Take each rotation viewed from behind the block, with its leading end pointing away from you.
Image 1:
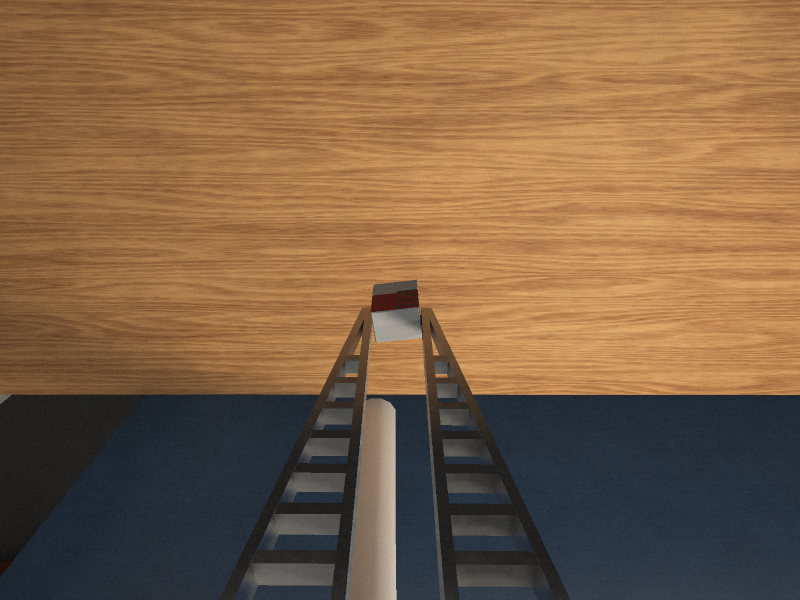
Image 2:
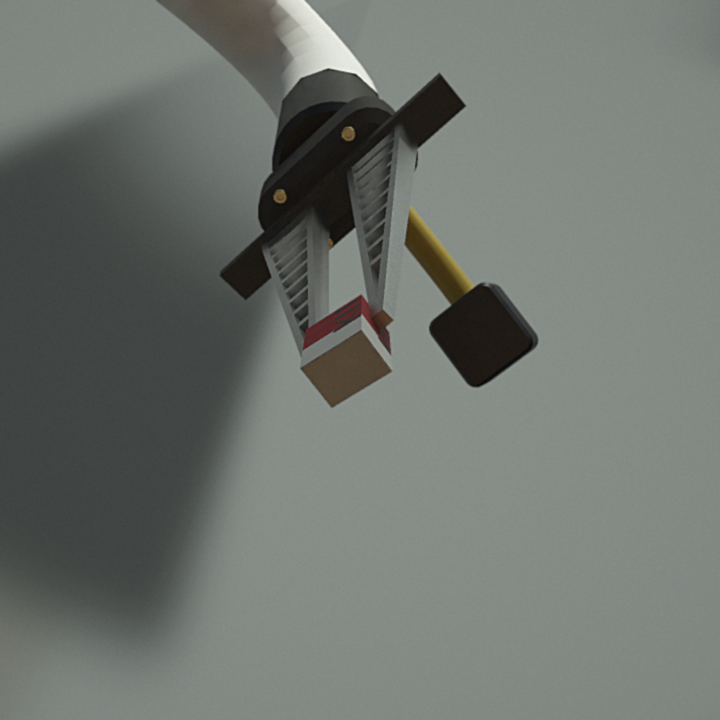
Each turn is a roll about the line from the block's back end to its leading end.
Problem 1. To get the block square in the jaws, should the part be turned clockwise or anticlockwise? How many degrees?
Clockwise, 7°
